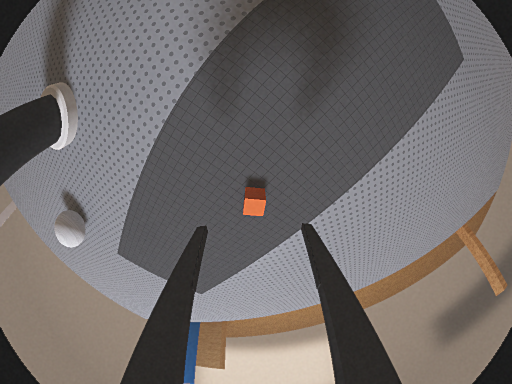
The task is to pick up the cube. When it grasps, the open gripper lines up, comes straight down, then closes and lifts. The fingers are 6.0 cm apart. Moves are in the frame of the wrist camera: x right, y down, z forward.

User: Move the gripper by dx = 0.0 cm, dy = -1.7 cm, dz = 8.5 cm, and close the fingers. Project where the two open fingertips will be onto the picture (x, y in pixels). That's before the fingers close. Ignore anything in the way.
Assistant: (227, 197) and (282, 195)

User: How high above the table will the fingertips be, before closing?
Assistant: 0.5 cm

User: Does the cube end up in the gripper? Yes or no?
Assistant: Yes

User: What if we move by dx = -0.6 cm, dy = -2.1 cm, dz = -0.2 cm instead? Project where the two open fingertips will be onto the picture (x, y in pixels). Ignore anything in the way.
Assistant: (196, 195) and (293, 193)

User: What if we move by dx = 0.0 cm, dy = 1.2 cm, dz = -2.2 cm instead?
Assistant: (197, 258) and (310, 255)

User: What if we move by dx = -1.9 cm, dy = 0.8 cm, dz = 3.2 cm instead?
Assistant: (196, 229) and (268, 229)

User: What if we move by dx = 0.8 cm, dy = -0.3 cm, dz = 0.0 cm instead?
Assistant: (219, 224) and (313, 221)

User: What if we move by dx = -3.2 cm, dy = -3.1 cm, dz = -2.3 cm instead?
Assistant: (144, 177) and (250, 172)

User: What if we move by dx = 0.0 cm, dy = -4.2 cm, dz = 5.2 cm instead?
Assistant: (222, 171) and (287, 170)

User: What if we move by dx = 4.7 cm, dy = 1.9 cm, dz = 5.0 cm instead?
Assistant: (273, 238) and (333, 233)

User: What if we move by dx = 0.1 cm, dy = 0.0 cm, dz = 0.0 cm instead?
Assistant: (208, 228) and (302, 226)
